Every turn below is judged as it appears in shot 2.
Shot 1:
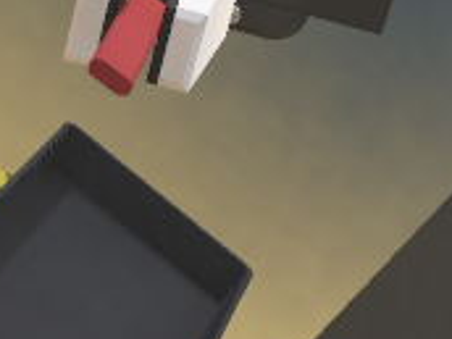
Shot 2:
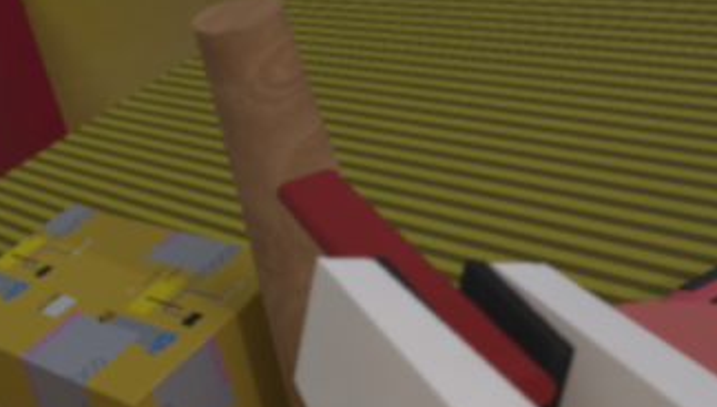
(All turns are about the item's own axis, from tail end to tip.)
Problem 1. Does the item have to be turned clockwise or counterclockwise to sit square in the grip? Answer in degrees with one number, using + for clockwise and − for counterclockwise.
22.5

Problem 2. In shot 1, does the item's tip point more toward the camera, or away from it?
Toward
